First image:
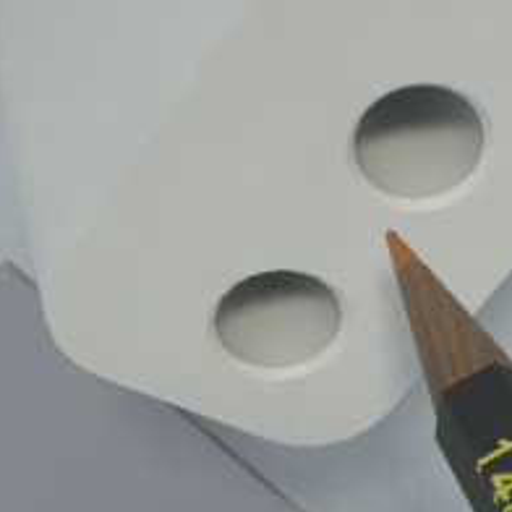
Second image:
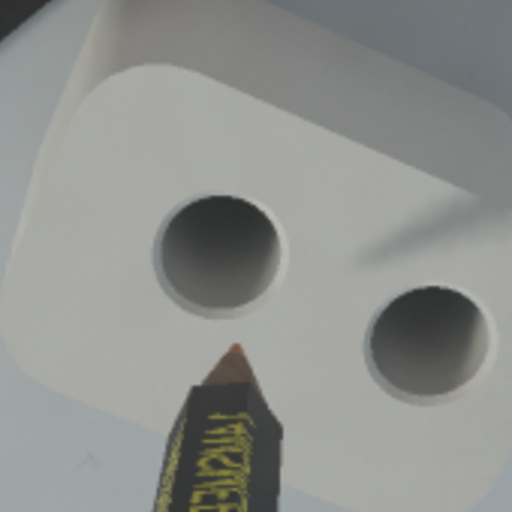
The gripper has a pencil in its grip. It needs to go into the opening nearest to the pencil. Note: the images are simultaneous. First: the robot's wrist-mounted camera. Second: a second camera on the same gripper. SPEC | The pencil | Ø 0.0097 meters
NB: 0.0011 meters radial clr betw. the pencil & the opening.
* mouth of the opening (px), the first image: (422, 149)
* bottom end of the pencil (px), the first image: (390, 234)
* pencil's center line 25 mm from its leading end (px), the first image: (496, 424)
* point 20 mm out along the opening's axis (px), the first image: (481, 294)
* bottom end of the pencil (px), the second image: (236, 348)
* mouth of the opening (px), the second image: (220, 256)
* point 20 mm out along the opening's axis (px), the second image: (220, 333)
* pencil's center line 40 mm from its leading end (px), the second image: (215, 507)
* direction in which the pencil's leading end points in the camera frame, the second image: [0.07, -0.37, 0.92]
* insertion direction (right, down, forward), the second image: [0.02, -0.46, 0.89]
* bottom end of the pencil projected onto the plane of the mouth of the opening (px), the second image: (235, 306)
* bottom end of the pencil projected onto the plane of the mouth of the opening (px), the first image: (361, 157)
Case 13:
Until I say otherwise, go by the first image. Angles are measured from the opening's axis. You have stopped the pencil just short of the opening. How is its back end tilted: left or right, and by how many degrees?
Right, 6°
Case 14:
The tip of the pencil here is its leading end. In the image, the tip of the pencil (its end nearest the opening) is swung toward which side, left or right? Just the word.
left
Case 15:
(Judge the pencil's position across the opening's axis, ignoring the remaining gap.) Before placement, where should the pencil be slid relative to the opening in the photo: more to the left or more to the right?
It should be slid more to the right.
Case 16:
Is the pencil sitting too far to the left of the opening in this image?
Yes
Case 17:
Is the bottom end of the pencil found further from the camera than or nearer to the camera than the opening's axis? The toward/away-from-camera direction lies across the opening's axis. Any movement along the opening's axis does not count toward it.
nearer
